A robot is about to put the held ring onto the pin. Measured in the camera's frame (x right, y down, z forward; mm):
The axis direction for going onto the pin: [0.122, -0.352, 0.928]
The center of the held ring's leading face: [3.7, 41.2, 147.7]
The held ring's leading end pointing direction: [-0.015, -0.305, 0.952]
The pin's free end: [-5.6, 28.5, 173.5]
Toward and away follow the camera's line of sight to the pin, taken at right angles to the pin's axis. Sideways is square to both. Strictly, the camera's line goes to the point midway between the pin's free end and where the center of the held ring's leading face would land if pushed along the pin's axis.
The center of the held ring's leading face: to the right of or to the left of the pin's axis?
Right
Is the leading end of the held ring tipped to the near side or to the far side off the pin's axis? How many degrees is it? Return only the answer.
Far side, 5°
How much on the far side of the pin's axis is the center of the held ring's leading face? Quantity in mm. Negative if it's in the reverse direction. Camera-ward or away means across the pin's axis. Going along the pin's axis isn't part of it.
0
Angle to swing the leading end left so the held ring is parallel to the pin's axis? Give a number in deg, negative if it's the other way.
-7
